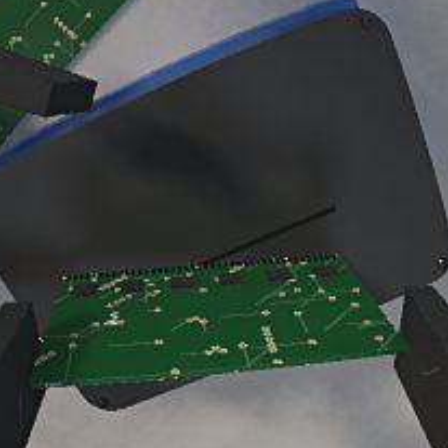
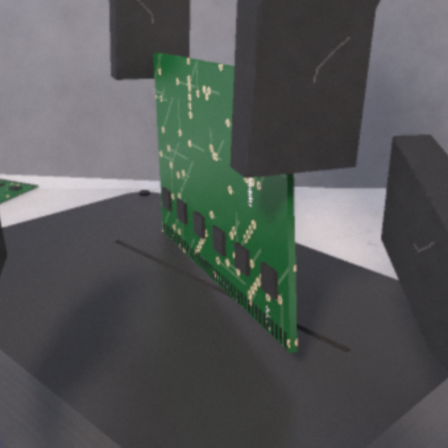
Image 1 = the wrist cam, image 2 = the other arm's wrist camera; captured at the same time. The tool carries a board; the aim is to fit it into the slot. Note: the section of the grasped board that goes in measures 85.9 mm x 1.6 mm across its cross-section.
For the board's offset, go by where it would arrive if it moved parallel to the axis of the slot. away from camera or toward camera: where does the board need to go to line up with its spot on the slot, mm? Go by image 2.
away from camera, 1.8 mm
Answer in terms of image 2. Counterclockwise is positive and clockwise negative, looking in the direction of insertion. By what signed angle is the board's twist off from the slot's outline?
-22.5°
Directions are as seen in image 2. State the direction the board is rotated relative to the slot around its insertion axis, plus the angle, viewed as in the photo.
clockwise, 22.5°
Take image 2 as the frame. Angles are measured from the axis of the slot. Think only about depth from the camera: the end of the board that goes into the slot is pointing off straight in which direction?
Toward the camera
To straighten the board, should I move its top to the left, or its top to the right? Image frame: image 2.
Top to the right
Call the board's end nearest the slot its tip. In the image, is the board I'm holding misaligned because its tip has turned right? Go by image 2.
Yes
